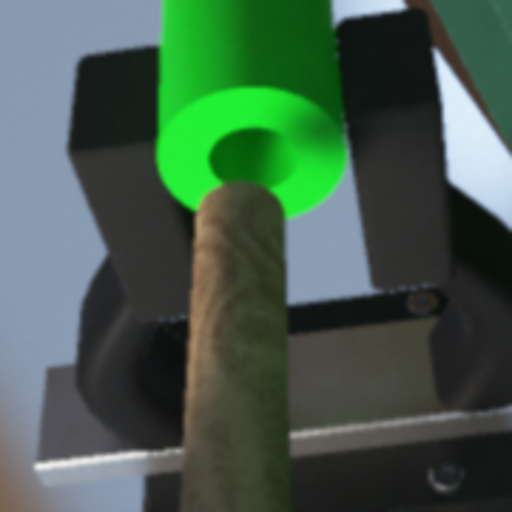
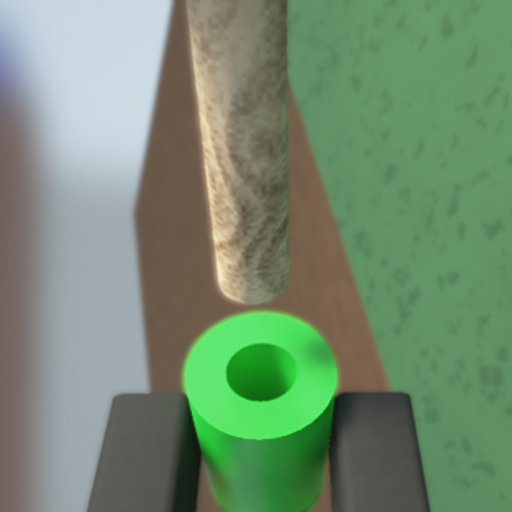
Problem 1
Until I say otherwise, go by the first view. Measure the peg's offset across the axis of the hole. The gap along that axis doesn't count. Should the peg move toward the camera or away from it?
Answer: away

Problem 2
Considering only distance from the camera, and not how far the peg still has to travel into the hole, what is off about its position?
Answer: It is too close to the camera

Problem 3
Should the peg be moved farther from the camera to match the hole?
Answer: Yes

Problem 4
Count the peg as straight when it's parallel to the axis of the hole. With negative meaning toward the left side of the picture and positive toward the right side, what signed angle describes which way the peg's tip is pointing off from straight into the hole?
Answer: +2°

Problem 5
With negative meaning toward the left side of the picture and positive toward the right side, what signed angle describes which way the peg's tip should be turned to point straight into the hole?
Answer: -2°

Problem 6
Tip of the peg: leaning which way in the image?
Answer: Right

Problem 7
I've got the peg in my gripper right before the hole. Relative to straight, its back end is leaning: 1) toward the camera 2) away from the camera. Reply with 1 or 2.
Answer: 1

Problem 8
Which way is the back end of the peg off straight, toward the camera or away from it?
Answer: Toward the camera, by 7°.

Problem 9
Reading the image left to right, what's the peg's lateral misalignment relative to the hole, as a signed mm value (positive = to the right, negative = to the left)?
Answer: -1.3 mm
